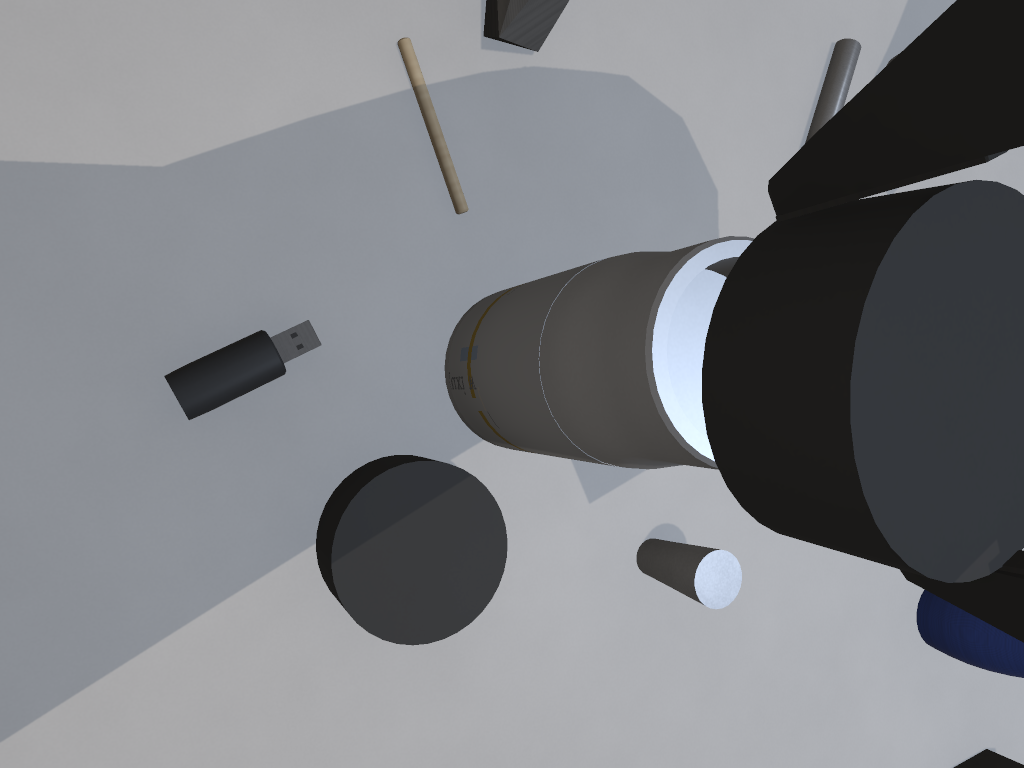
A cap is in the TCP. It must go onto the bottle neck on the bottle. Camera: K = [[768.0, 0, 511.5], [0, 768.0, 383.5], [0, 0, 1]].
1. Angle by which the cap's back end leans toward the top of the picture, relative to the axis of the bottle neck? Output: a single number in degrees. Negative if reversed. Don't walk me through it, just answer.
-4
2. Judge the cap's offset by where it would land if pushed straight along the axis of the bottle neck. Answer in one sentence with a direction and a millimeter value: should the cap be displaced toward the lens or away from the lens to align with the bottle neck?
It should be displaced 13.3 mm away from the lens.
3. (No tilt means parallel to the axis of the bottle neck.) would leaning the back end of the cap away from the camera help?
no
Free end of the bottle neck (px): [747, 353]
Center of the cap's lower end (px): [824, 374]
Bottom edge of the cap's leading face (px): [821, 536]
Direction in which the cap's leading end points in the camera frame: [-0.49, -0.06, 0.87]
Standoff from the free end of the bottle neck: 32.3 mm
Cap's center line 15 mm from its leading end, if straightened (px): [910, 372]
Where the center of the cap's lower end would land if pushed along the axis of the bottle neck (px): [694, 378]
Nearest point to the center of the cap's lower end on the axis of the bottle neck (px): [884, 344]
